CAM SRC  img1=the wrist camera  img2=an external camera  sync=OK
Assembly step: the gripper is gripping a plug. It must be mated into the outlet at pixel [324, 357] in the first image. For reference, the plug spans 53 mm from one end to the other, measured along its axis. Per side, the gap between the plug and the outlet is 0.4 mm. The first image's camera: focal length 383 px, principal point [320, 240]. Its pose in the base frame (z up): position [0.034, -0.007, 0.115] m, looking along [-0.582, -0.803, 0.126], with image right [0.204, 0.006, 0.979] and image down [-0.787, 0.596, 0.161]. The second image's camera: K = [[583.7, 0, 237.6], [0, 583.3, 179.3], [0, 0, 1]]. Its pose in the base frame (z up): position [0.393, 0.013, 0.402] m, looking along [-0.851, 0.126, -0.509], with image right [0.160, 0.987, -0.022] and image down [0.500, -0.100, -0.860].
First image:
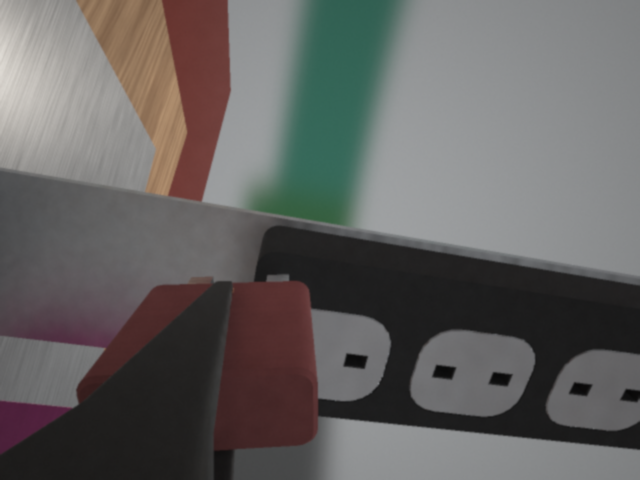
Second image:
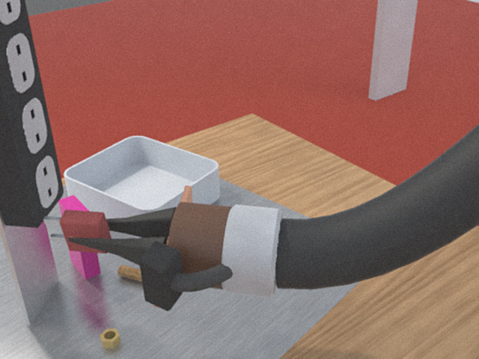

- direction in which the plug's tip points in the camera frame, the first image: [-0.07, -0.32, 0.94]
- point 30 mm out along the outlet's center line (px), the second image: [79, 184]
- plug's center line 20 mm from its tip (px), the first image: [231, 315]
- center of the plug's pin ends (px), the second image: [48, 228]
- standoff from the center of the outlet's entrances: 7 mm
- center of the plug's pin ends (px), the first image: [241, 281]

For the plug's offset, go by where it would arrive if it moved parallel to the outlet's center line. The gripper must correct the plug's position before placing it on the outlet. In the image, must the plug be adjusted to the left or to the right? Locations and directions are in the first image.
To the right

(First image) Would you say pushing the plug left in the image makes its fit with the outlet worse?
Yes
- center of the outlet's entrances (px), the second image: [47, 182]
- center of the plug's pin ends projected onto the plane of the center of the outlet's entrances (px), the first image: [243, 272]

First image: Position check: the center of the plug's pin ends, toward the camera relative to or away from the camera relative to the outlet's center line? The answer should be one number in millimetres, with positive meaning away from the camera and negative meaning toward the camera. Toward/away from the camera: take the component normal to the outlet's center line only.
-31

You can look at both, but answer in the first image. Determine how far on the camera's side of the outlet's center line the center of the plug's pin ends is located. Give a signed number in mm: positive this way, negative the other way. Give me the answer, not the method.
+31

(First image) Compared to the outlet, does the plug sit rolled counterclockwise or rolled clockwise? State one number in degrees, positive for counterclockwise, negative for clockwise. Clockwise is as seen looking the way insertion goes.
+11
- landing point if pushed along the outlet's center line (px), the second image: [41, 228]
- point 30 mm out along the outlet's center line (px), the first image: [333, 425]
